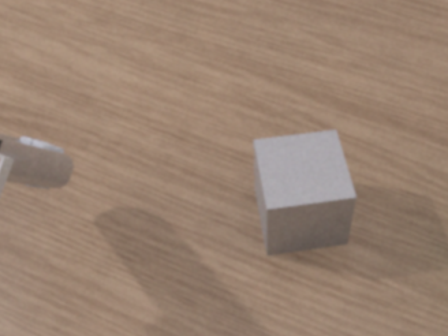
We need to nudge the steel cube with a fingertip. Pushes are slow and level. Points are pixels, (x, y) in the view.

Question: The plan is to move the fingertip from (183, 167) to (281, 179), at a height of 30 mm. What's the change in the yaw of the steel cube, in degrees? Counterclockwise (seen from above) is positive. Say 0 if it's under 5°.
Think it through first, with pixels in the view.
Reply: In the view, it goes mostly right.
The center of mass is at (301, 193). Projected to the push's height, it's at (302, 181).
The push's line passes through the center of mass.
Pushing right, through the center of mass, slides it with almost no turn.
Answer: 0
